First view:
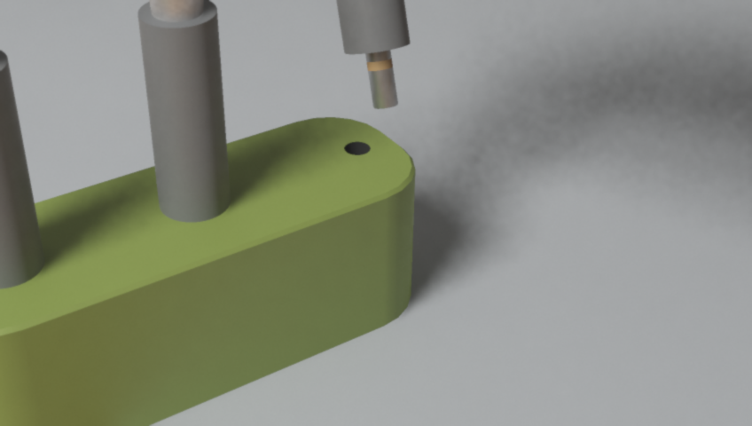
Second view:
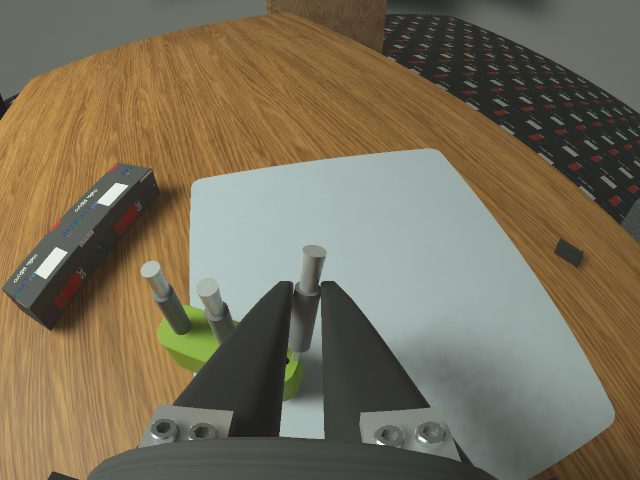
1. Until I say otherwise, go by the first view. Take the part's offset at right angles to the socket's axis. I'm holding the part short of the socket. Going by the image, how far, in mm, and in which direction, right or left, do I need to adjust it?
5.1 mm, left

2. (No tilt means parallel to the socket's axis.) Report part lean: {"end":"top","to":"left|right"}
{"end":"top","to":"left"}

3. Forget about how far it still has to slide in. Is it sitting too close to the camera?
No

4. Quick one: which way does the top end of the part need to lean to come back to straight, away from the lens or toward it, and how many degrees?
Toward the lens, 19°

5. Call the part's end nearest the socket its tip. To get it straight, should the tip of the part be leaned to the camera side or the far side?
Lean it 19° to the far side.
